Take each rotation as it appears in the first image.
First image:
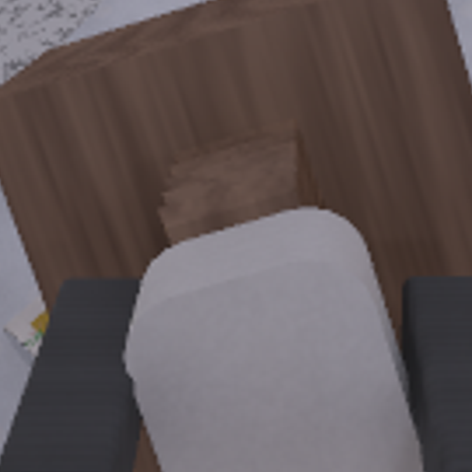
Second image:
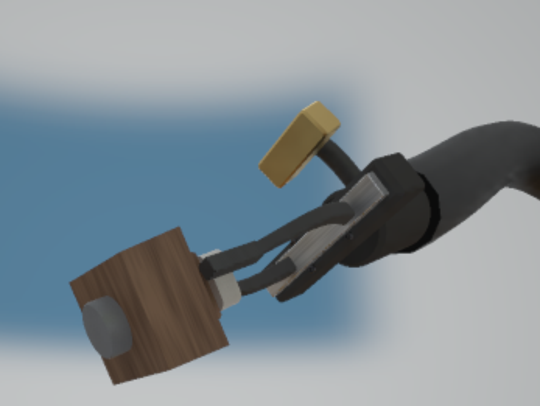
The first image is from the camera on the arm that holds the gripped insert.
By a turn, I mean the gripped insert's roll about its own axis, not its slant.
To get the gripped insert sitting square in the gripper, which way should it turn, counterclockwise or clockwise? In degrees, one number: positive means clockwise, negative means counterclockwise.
17
